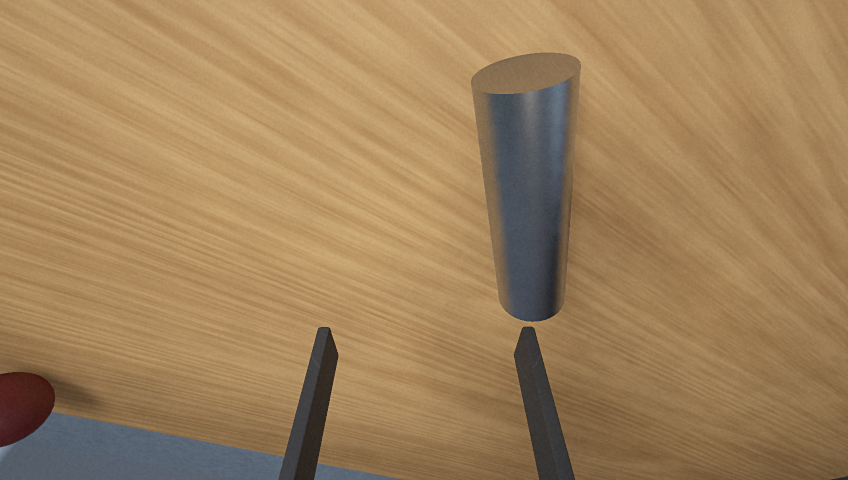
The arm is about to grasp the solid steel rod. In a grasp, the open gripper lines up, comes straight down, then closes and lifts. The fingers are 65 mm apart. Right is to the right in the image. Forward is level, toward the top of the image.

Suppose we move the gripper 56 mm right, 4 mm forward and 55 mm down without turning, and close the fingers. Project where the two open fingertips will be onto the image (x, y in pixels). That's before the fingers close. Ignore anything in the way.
[475, 231] and [615, 231]

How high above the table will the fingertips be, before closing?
24 mm

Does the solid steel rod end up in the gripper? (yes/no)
no

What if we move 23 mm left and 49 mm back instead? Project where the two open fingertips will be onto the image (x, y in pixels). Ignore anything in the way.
[302, 399] and [447, 399]

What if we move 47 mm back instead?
[352, 398] and [498, 398]
